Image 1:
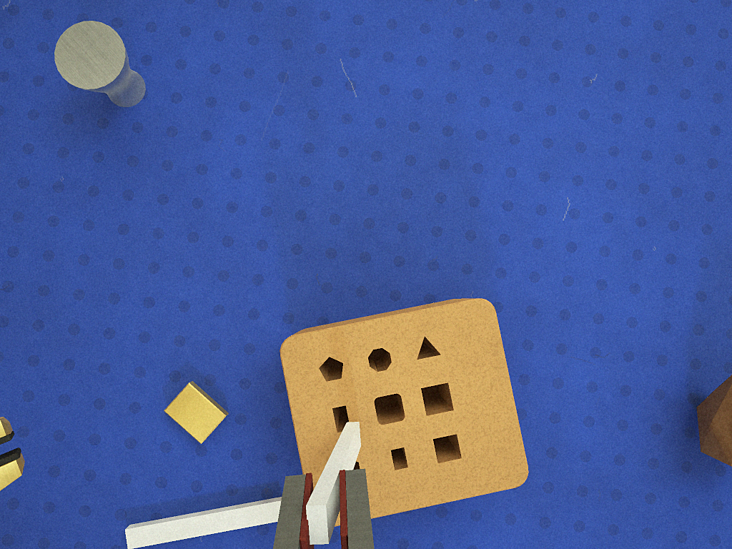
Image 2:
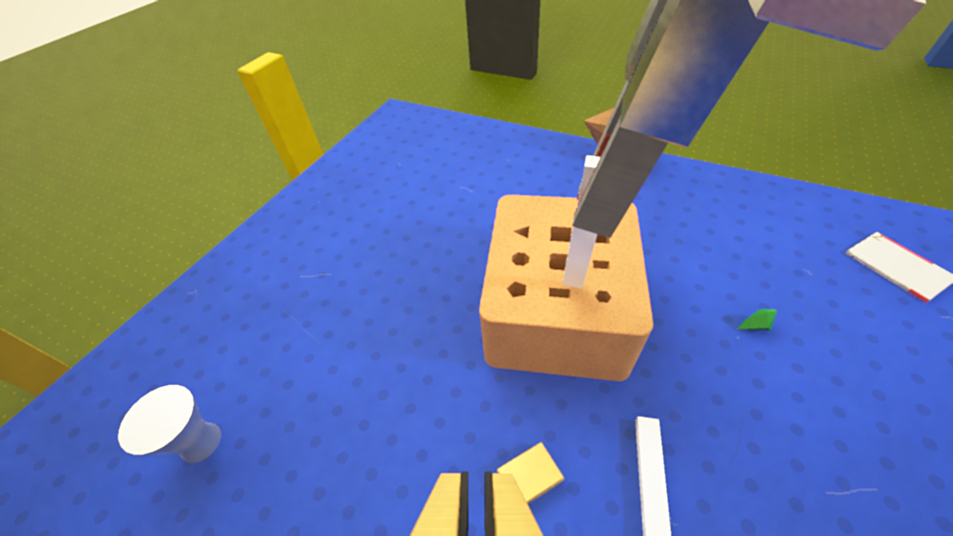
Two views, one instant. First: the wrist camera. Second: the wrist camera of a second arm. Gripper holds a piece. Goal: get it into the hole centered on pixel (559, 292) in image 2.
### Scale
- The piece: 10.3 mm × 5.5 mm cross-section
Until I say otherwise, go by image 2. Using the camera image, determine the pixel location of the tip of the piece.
x=572, y=282
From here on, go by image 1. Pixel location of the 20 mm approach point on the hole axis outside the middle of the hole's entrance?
x=340, y=431
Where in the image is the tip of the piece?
x=353, y=434
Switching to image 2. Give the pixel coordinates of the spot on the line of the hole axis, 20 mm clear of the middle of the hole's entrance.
x=563, y=268
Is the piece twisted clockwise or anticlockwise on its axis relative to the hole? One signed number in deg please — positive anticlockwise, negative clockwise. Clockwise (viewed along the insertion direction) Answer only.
-7
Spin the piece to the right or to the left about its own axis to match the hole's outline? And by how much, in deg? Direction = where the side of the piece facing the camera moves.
Right, 7 degrees
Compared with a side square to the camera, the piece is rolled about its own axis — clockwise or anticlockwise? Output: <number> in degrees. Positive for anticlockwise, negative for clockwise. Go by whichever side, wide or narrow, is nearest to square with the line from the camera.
3
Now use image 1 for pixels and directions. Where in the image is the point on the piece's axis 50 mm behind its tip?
x=335, y=479
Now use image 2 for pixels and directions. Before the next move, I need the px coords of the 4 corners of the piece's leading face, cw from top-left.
x=563, y=276, x=583, y=279, x=582, y=288, x=562, y=284
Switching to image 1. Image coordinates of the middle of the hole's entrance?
x=341, y=419
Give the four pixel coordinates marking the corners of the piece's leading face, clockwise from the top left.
x=346, y=422, x=359, y=421, x=361, y=445, x=348, y=446
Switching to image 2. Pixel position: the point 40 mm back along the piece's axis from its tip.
x=583, y=234
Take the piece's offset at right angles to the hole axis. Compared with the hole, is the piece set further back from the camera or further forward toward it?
Further back
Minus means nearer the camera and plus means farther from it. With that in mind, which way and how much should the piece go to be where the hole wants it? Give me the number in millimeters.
-5.0 mm
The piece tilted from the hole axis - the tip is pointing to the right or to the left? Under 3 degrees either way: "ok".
ok
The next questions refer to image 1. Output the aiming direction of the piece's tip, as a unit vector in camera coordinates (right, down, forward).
[0.09, 0.01, 1.00]
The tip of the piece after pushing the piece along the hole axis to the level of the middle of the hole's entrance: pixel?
x=353, y=431
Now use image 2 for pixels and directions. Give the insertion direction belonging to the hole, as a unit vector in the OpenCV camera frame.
[0.06, 0.64, 0.76]
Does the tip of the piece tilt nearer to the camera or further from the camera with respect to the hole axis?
Further
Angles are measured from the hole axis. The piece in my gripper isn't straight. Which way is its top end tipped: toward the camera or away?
Toward the camera.
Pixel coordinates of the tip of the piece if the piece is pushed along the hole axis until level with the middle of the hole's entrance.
x=571, y=287
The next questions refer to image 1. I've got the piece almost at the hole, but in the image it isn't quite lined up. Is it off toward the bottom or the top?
bottom
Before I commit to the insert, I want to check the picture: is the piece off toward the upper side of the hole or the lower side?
It's off toward the lower side in the picture.
